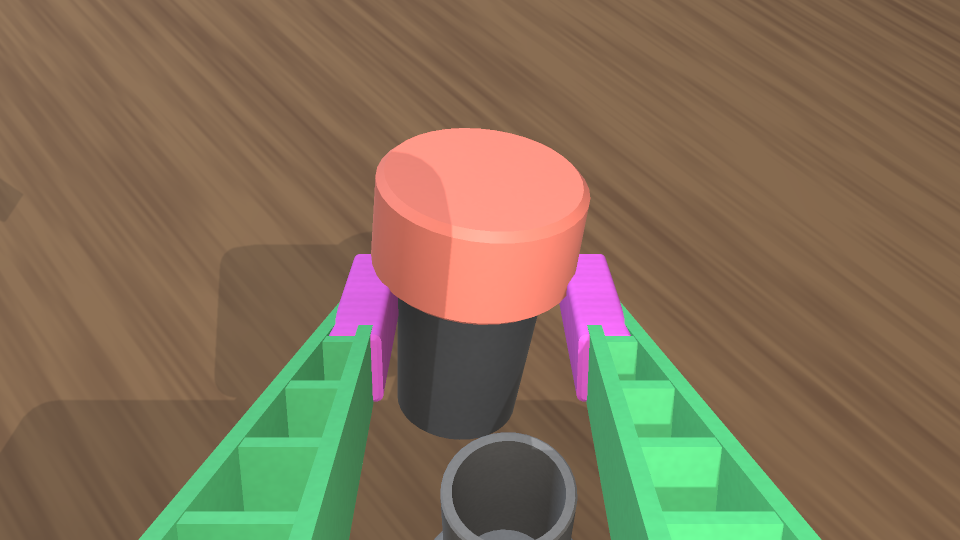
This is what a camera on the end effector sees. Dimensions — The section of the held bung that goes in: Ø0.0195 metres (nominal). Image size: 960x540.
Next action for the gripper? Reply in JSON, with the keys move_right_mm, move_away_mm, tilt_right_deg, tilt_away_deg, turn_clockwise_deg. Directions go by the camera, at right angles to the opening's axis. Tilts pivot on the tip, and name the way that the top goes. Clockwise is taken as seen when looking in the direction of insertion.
{"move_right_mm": 8.5, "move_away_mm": 1.8, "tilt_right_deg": -6, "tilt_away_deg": -15, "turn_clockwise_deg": 0}
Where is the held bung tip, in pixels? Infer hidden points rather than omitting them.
(456, 397)
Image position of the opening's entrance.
(508, 491)
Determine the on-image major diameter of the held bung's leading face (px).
117 px
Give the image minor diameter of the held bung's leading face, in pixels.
80 px
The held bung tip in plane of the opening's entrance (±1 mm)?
no
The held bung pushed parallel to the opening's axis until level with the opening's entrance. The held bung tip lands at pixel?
(459, 500)
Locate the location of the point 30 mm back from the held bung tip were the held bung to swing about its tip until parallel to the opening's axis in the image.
(451, 268)
